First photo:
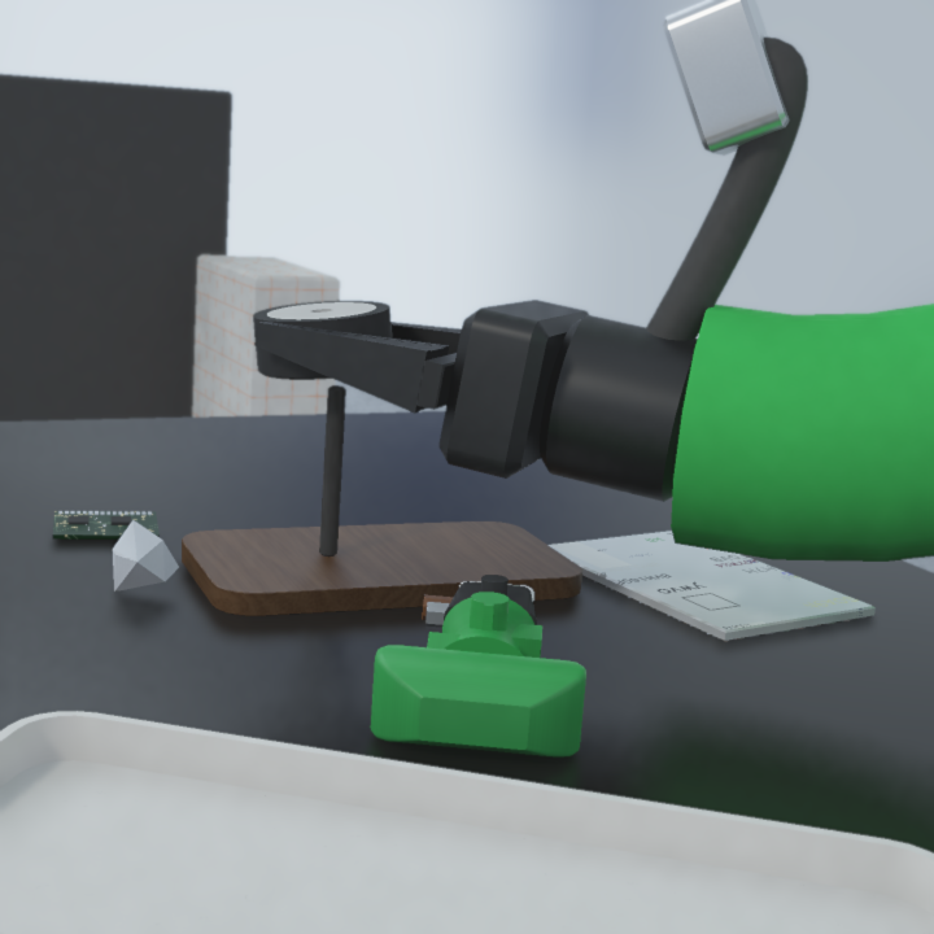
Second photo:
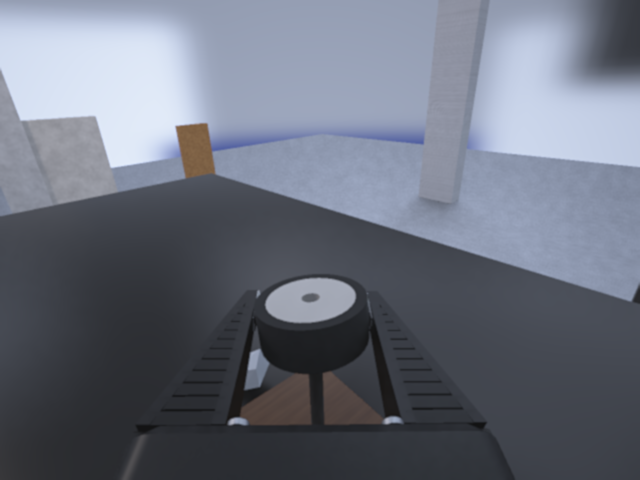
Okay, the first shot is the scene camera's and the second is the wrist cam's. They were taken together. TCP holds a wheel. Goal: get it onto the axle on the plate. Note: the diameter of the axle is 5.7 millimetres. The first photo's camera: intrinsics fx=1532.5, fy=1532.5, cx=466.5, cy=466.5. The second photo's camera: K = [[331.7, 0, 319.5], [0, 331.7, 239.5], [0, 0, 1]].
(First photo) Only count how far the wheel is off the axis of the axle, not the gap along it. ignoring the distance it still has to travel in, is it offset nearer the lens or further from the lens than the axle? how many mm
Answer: further from the lens, 2 mm

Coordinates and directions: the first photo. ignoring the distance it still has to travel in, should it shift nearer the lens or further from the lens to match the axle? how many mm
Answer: nearer the lens, 2 mm

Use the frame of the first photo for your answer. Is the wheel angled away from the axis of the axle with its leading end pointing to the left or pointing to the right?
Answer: right

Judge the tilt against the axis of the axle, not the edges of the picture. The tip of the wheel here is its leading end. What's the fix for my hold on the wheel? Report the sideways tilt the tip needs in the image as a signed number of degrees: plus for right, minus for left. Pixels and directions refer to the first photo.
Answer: -7°

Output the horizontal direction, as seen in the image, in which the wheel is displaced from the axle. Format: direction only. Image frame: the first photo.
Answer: left

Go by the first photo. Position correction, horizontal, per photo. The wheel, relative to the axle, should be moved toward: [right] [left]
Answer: Right

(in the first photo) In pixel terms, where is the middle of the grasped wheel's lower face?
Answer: [326, 367]

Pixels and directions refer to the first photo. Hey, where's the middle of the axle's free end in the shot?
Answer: [337, 386]

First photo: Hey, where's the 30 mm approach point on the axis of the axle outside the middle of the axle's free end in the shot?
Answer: [342, 289]

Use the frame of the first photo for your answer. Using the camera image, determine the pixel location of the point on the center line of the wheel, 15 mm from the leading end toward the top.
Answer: [322, 318]

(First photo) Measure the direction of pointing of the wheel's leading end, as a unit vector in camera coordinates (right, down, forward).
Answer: [0.05, 0.97, 0.25]

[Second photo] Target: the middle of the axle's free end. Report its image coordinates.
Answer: [314, 356]

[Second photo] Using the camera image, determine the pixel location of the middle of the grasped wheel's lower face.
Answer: [315, 337]

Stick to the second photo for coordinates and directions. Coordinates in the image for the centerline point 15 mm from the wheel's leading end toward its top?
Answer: [311, 303]

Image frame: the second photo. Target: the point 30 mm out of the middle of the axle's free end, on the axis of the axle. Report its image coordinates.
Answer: [312, 290]

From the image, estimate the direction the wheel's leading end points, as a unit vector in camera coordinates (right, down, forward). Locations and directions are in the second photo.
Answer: [0.09, 0.94, 0.32]

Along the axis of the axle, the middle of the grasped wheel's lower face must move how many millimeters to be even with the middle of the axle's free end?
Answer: 6 mm

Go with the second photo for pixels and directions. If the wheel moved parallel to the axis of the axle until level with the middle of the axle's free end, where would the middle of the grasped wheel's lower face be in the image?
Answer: [315, 348]

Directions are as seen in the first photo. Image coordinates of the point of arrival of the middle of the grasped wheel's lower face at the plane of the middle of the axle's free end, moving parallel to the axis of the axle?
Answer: [325, 384]

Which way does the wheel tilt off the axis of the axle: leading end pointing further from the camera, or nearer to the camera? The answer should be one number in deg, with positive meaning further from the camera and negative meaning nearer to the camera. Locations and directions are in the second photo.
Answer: -7

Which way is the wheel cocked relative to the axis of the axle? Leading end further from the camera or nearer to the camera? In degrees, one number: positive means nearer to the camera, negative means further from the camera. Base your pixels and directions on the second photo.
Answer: +7

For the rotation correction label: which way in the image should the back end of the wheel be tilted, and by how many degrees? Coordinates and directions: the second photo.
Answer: Right, 3°

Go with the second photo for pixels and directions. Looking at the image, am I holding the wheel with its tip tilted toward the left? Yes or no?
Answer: No
